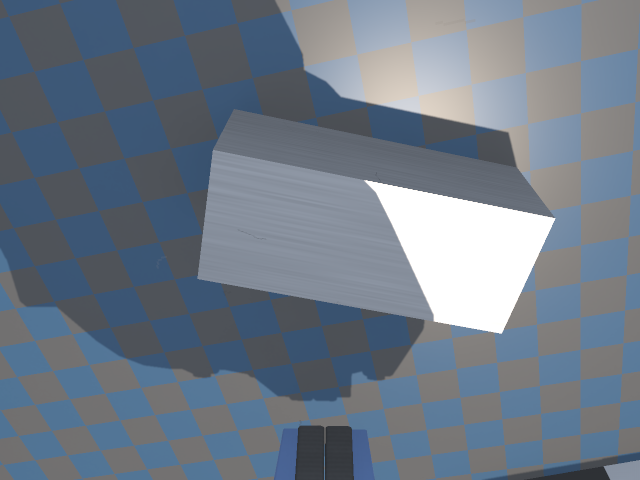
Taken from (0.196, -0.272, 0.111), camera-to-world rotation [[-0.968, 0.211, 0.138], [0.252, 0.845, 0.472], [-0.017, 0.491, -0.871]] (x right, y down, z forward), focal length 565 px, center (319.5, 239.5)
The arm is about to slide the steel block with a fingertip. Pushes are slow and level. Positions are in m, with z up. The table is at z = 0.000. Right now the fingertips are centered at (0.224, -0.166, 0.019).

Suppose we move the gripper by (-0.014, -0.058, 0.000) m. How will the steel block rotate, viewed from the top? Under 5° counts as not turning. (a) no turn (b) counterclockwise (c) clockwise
c

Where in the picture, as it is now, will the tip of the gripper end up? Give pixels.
(317, 227)

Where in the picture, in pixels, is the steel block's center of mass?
(366, 220)

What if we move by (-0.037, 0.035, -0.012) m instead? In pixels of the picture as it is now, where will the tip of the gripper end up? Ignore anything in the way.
(486, 479)

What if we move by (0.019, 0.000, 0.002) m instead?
(247, 468)
